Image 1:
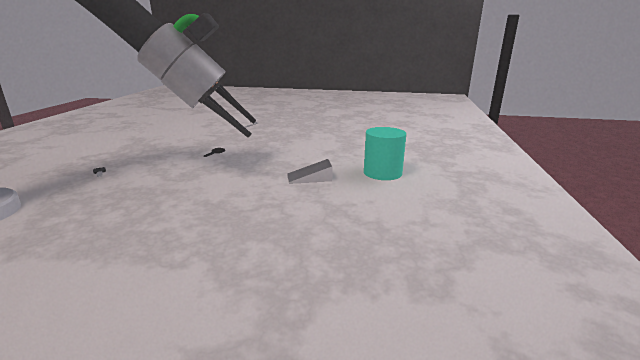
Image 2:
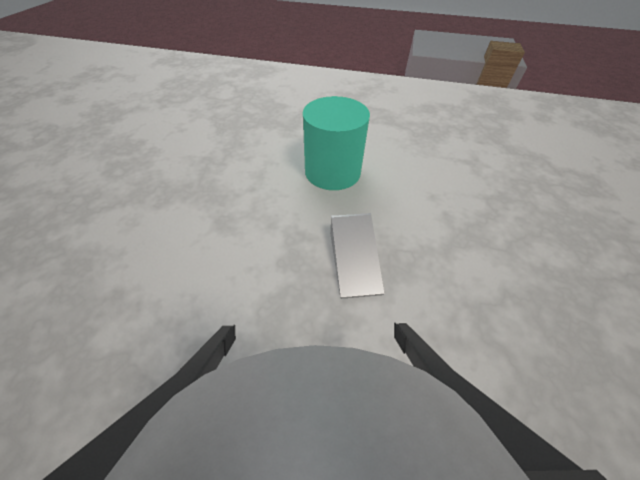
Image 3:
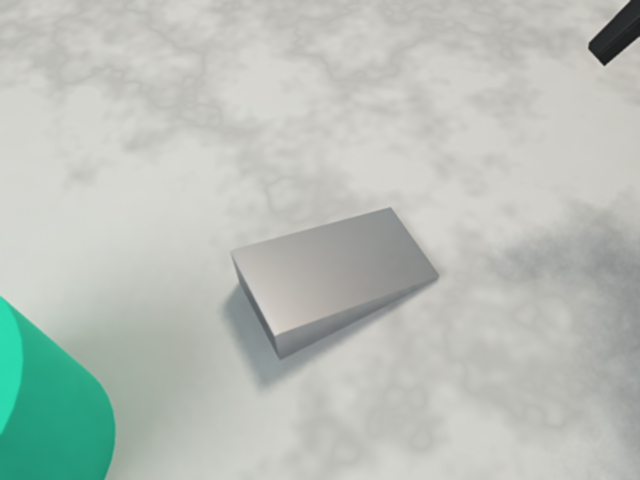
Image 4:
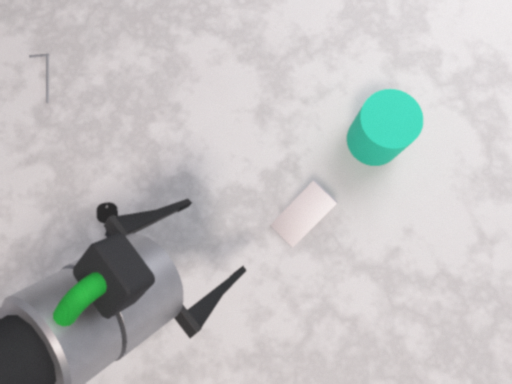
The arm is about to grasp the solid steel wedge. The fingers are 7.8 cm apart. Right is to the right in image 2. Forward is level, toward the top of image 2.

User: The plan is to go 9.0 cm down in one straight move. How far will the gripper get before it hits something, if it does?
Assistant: About 7.2 cm
